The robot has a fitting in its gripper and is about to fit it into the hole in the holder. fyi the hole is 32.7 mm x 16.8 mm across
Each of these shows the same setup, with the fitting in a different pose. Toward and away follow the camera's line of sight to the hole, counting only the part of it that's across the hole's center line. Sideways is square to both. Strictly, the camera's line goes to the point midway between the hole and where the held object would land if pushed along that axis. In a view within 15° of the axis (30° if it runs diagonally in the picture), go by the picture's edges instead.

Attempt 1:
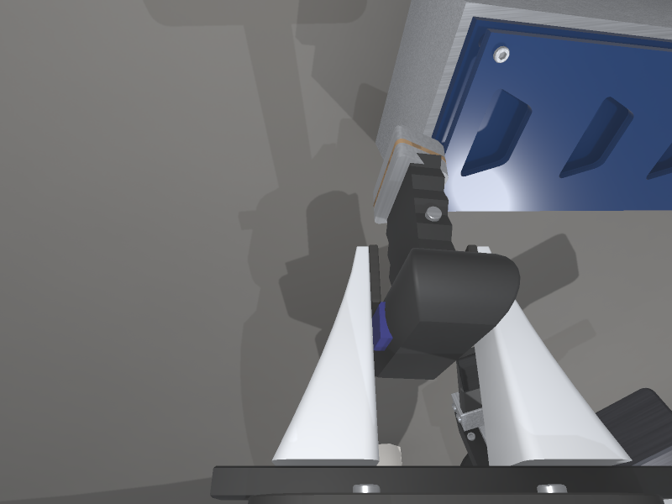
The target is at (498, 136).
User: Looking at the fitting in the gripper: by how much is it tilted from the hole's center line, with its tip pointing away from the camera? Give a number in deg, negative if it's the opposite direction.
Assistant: -4

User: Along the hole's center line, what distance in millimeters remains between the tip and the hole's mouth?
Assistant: 7.3 mm

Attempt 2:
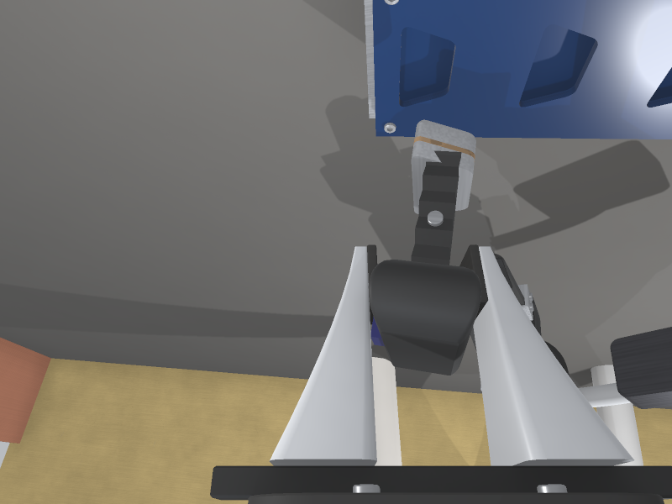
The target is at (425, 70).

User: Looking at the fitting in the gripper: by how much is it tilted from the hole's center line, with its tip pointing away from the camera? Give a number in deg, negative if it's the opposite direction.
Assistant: -3

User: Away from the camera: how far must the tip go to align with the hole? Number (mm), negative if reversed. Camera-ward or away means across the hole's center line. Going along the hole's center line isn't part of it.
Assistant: -4.5

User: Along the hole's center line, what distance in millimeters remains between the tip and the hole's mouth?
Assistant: 31.0 mm

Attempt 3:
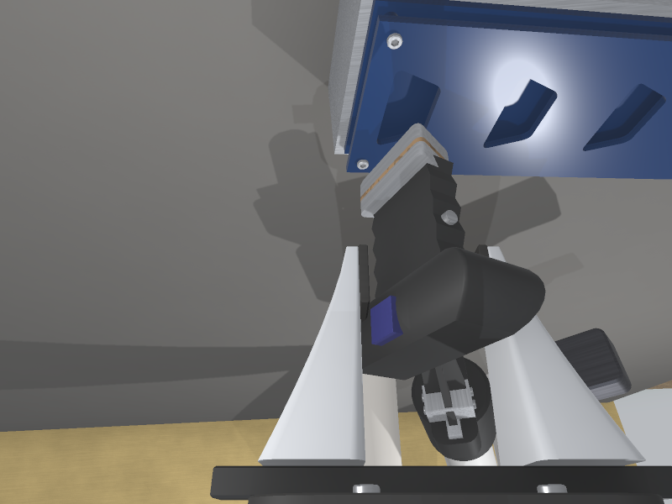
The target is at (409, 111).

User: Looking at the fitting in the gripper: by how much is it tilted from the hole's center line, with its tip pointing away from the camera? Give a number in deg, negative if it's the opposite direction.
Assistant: 2

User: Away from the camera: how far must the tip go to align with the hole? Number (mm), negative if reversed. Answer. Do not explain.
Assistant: 2.0

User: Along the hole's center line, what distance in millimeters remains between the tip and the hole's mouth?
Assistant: 23.2 mm

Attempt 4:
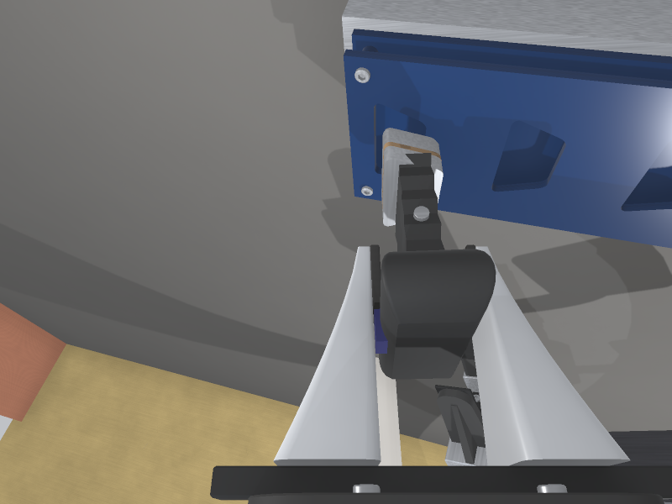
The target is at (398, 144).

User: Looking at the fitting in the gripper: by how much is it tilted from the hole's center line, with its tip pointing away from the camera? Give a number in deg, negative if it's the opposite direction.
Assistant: 2

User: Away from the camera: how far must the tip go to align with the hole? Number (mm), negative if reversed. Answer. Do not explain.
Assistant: 4.3

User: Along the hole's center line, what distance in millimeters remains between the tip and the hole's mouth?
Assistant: 10.6 mm

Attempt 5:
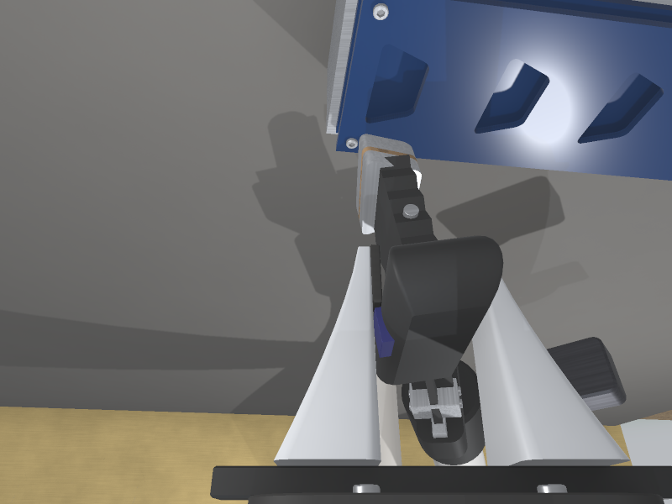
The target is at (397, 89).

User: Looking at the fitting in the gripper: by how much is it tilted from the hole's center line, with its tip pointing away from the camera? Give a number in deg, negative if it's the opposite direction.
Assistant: 3

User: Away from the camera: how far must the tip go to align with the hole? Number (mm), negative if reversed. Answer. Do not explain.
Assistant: -5.7

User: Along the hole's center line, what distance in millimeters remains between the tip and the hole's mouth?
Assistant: 29.6 mm

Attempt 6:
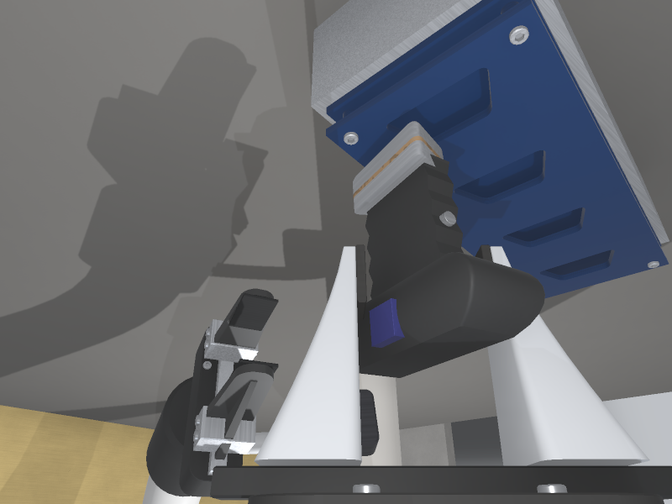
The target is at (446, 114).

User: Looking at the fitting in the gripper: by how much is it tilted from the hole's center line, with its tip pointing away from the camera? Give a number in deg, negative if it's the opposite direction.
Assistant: -3

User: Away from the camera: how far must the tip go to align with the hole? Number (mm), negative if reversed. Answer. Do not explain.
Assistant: -9.4

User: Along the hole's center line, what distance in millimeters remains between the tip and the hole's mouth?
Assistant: 5.9 mm

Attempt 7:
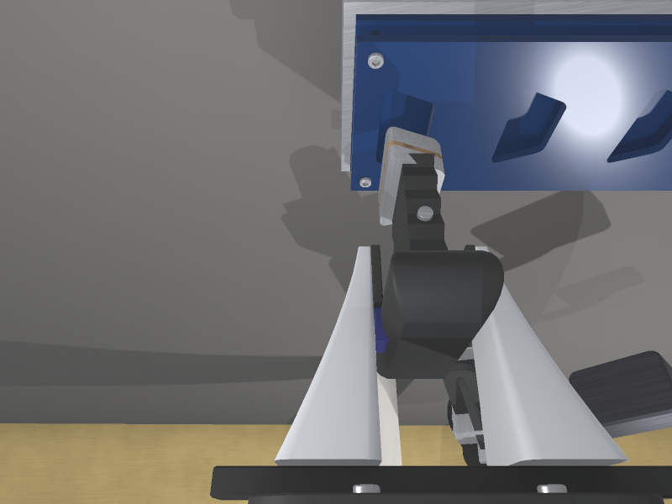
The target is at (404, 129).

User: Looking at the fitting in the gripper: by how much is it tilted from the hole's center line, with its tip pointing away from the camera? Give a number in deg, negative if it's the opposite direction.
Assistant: 0

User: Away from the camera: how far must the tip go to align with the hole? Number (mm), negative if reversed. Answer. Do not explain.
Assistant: 0.0

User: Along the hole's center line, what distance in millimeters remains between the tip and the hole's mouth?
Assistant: 14.6 mm

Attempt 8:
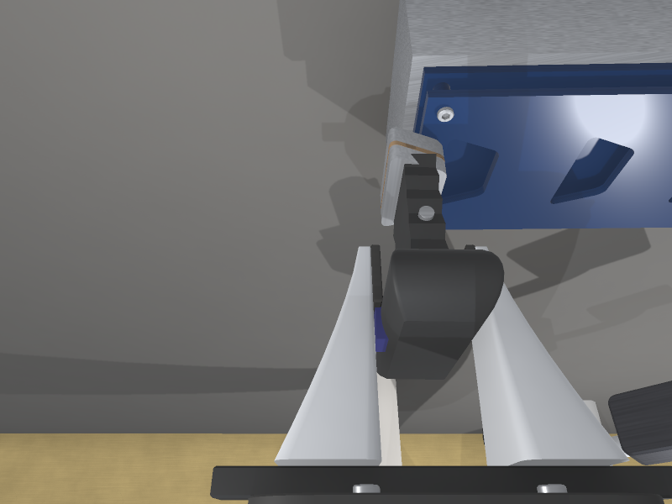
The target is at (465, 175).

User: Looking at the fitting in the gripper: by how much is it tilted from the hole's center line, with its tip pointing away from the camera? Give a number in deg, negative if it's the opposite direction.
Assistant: 1

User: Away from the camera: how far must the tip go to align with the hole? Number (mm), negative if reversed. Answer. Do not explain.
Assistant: 10.9

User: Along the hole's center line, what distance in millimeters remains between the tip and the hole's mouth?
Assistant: 0.4 mm
